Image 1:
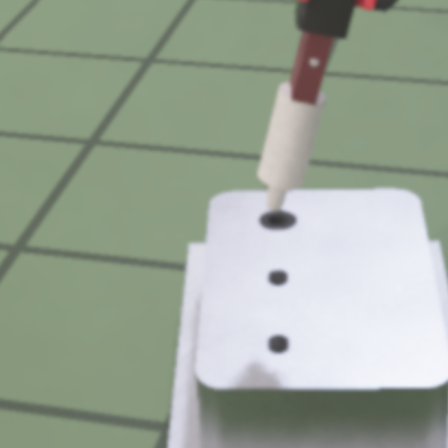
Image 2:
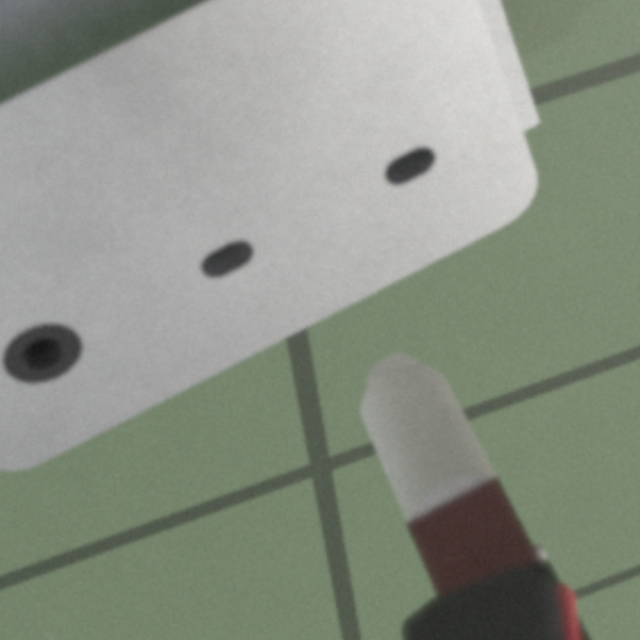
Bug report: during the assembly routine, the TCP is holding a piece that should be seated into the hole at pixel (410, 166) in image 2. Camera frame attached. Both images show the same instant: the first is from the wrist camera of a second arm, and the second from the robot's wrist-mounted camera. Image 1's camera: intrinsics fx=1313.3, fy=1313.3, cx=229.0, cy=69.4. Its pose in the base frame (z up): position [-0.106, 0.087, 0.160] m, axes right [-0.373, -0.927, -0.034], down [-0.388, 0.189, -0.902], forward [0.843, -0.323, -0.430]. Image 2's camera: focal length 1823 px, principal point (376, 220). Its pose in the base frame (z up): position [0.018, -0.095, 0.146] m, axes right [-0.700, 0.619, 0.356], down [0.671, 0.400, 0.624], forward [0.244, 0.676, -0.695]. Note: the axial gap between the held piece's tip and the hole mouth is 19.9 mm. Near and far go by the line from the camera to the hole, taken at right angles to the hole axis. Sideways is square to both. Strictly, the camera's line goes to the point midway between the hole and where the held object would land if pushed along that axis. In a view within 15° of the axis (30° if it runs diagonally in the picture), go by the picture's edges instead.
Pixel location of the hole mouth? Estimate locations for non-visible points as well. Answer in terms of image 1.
(278, 344)
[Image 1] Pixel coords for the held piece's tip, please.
(273, 205)
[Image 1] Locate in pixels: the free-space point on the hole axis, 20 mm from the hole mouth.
(276, 239)
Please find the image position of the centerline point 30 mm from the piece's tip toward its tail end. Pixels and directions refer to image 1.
(316, 39)
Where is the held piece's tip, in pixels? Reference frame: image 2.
(389, 368)
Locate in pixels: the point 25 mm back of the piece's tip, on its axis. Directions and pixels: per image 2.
(477, 553)
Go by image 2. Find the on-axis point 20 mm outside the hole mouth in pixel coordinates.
(497, 309)
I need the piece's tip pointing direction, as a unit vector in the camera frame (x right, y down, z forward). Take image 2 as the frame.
[-0.25, -0.47, 0.85]
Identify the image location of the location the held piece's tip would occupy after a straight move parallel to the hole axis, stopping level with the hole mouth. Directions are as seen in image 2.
(311, 220)
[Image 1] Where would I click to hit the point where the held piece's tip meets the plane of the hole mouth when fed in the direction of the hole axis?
(275, 306)
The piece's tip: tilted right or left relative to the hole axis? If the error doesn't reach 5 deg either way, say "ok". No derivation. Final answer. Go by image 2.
ok
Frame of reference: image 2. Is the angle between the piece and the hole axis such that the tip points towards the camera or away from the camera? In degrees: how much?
away, 13.9 deg
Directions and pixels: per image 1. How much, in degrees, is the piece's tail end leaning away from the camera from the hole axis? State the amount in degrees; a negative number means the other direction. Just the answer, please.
+1.6
